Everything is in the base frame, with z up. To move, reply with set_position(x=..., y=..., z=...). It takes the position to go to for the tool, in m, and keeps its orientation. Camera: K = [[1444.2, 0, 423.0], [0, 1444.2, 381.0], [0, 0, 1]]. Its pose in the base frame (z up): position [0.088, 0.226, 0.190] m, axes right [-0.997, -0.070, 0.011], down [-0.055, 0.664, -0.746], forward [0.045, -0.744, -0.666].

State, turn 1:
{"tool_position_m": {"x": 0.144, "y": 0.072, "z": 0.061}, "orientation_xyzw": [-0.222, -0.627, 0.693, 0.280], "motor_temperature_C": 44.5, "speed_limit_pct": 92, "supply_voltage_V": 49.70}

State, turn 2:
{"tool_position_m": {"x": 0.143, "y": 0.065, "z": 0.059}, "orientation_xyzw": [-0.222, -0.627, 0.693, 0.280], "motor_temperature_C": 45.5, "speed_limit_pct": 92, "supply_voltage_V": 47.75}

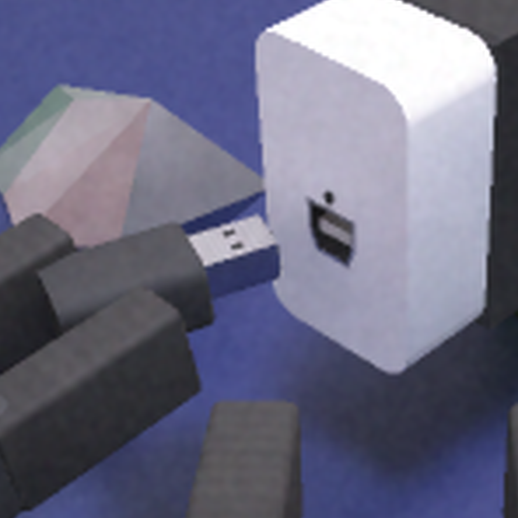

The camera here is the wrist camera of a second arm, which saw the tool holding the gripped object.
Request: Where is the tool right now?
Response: {"x": 0.143, "y": 0.065, "z": 0.059}

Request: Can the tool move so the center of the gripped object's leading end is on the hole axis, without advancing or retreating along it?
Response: set_position(x=0.138, y=0.069, z=0.061)

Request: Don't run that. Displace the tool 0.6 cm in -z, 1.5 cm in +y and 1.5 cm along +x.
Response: set_position(x=0.158, y=0.080, z=0.053)

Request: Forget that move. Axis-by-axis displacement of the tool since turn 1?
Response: {"x": -0.001, "y": -0.007, "z": -0.002}
